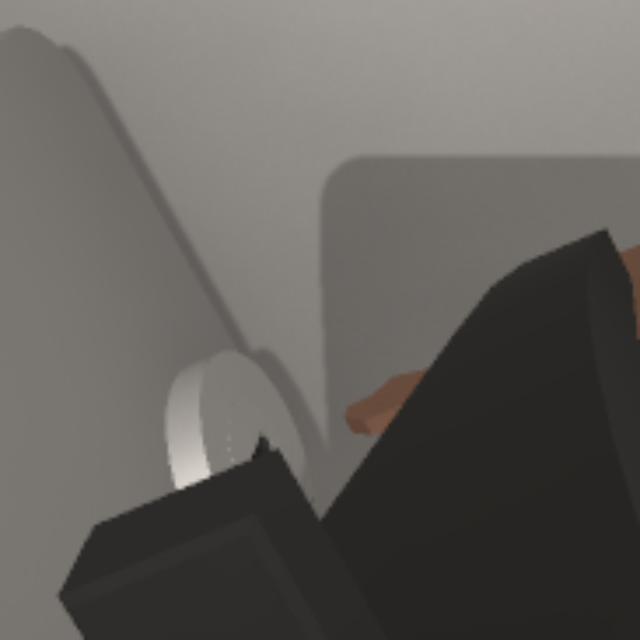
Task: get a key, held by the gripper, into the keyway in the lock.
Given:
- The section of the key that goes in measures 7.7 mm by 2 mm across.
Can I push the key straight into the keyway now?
Yes. It's lined up and straight, so push it straight in.
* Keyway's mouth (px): x=259, y=458
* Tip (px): x=349, y=419
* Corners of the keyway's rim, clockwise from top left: x=262, y=429, x=271, y=446, x=256, y=488, x=246, y=470
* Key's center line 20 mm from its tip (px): x=512, y=351

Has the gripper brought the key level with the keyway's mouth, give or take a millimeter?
No
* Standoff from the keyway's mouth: 11.3 mm
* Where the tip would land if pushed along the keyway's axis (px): x=259, y=457
